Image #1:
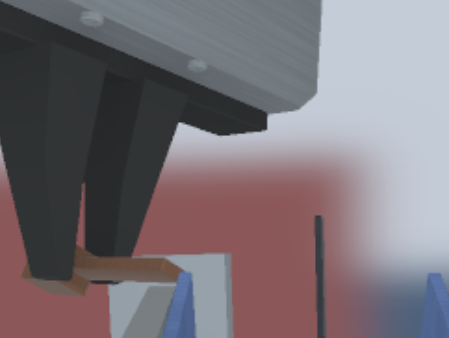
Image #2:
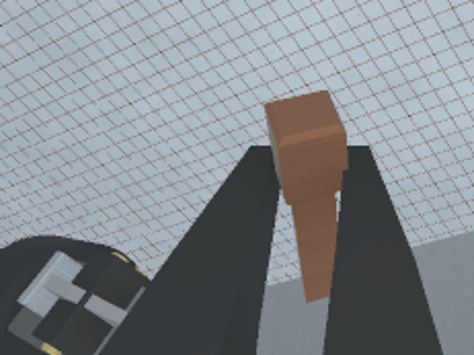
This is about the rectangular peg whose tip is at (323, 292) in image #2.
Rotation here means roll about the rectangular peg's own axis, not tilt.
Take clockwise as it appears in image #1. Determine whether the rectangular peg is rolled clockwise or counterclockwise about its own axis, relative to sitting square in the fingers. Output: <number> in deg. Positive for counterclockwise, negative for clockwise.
-20
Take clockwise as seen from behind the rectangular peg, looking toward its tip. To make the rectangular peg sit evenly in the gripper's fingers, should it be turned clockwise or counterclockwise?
clockwise
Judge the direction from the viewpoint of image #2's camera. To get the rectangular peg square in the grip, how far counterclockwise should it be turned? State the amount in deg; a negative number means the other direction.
-20
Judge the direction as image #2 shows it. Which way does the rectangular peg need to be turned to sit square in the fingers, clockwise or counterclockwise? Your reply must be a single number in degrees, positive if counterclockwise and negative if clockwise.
-20
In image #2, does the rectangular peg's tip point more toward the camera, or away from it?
away
